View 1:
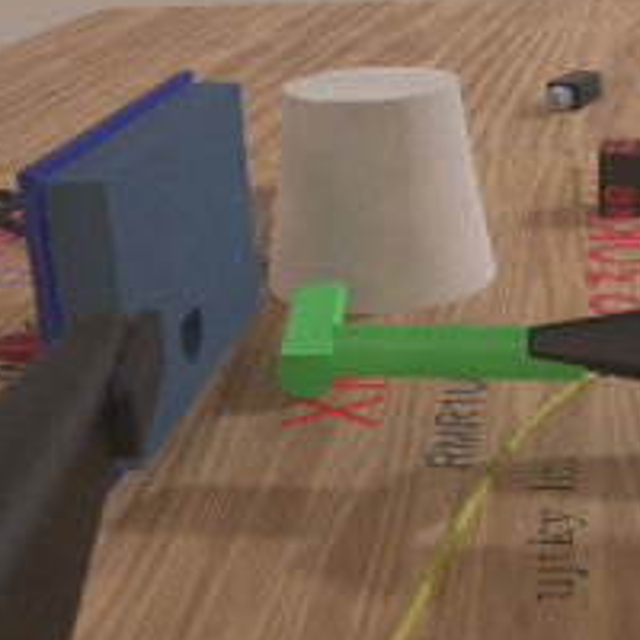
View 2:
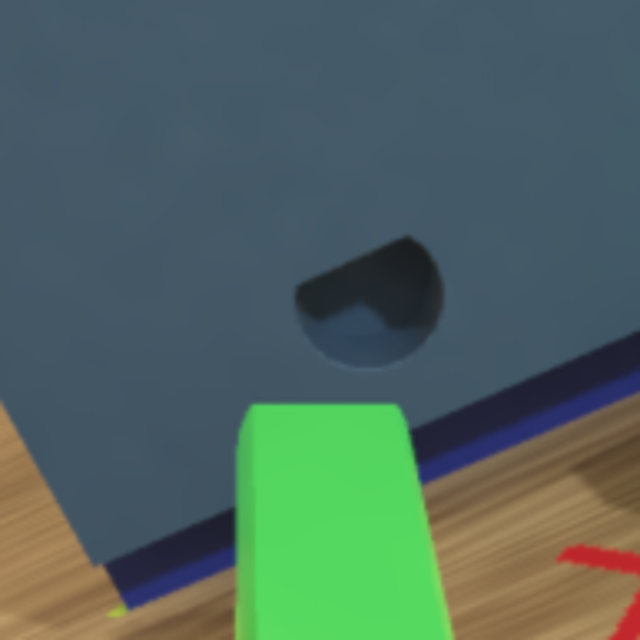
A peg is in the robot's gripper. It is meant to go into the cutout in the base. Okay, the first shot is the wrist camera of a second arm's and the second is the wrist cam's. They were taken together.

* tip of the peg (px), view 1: (337,343)

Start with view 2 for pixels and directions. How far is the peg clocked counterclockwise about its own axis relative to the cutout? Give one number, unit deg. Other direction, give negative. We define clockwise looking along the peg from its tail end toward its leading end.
-25

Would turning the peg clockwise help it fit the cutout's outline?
No.
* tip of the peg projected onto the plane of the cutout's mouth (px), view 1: (183,341)
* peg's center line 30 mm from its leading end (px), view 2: (337,586)
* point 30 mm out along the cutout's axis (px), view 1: (306,333)
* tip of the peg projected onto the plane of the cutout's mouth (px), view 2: (310,323)

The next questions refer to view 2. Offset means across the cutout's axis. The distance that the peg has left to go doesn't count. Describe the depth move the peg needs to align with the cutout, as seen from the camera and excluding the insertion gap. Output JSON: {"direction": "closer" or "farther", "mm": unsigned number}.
{"direction": "closer", "mm": 1.6}

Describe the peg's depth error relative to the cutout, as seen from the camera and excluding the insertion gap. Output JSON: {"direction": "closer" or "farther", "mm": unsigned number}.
{"direction": "farther", "mm": 1.6}
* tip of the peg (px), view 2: (323,450)
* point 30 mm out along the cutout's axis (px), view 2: (387,389)
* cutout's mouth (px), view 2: (369,299)
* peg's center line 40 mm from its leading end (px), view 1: (500,345)
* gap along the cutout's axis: 0.0394 m
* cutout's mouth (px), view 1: (192,332)

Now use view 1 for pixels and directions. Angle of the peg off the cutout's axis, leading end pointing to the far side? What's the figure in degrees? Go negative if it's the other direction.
0

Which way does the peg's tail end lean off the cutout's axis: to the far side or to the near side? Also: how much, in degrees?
0°
